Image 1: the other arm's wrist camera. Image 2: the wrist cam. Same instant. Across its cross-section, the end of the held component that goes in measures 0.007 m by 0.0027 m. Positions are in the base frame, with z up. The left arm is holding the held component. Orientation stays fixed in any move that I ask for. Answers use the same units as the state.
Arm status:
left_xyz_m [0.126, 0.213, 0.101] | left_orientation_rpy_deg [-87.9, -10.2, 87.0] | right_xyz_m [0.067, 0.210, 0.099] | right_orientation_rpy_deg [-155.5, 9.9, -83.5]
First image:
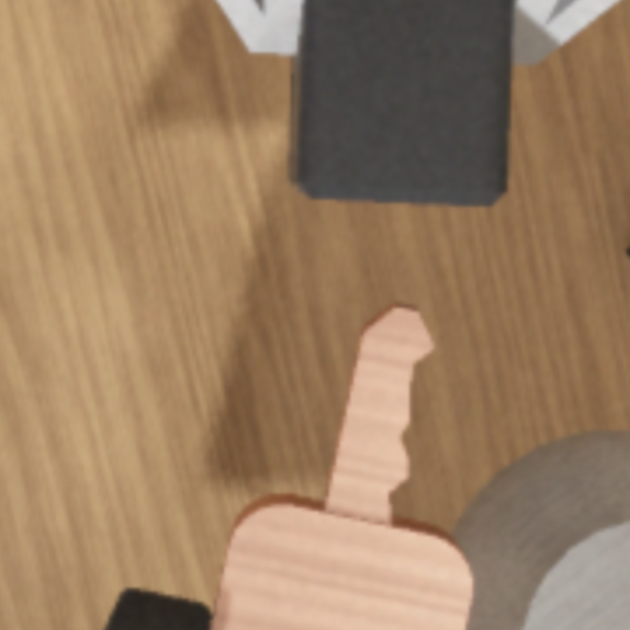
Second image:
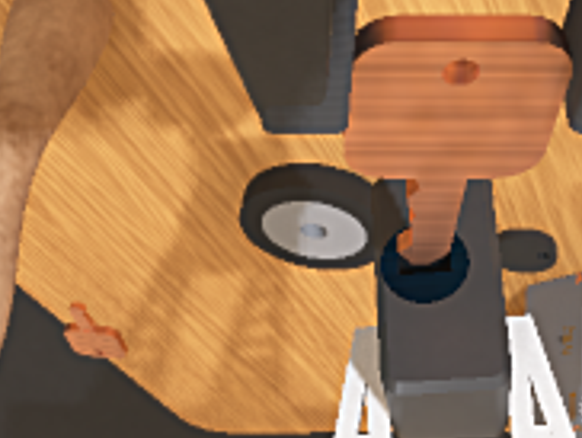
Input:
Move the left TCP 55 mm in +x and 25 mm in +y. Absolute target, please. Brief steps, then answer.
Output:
Now at [0.126, 0.213, 0.101]
Move by [0.055, 0.025, 0.000]
x: 0.126 + 0.055 = 0.181
y: 0.213 + 0.025 = 0.238
z: 0.101 + 0.000 = 0.101
Final answer: [0.181, 0.238, 0.101]
